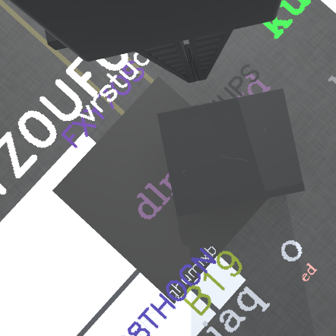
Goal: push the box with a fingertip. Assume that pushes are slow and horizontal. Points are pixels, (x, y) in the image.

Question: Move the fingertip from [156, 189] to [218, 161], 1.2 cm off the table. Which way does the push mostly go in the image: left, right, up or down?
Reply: right

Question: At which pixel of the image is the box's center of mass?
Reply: [230, 155]

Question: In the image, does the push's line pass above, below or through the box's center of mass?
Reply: Through it

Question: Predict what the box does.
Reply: It slides along with almost no turn.
